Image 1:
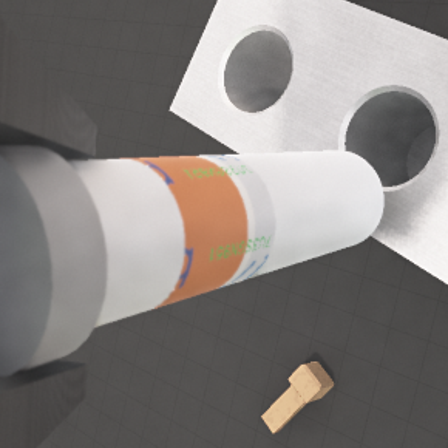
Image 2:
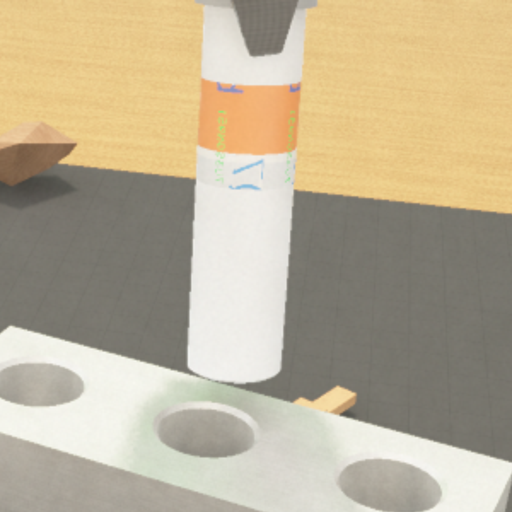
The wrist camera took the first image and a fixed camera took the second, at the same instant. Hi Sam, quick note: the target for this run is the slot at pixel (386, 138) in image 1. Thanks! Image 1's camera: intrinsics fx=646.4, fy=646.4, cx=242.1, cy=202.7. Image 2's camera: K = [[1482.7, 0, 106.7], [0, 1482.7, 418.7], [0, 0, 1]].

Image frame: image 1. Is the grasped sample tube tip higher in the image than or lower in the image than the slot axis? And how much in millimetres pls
Lower, 20 mm
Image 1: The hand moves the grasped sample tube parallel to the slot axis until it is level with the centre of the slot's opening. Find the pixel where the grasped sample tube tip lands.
[355, 201]
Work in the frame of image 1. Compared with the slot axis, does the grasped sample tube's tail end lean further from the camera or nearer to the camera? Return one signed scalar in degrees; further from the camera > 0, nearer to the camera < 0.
-4
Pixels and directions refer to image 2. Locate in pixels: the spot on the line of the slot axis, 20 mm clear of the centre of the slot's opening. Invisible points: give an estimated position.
[212, 366]
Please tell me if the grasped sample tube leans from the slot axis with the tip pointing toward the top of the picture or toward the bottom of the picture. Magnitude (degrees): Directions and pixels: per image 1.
Up, 9 deg
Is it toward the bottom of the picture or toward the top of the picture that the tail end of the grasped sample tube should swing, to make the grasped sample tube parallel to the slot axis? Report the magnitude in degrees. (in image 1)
Up, 9 deg
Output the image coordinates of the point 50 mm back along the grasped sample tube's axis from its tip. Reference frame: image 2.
[243, 198]
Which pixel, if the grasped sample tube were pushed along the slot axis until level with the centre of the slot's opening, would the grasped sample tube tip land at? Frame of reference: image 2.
[230, 397]
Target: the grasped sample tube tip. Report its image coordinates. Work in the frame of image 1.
[339, 198]
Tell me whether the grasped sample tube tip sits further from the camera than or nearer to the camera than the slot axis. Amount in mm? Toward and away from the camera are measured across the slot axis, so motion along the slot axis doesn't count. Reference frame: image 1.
Further, 3 mm
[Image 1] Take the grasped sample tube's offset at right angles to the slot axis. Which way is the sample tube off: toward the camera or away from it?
Away from the camera, 3 mm.
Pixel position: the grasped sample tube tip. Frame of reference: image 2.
[233, 368]
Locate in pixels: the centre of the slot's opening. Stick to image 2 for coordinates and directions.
[206, 428]
